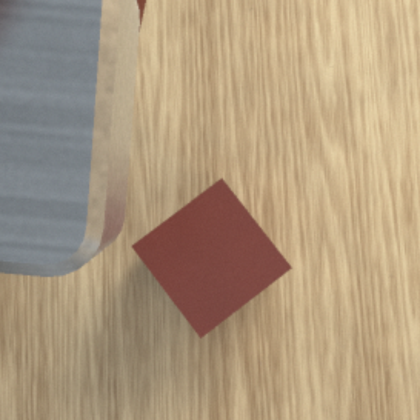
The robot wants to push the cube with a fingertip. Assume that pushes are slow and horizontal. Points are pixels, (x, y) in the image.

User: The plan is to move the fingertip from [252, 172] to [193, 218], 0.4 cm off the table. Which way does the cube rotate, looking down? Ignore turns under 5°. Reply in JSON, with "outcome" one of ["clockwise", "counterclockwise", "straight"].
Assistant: {"outcome": "counterclockwise"}
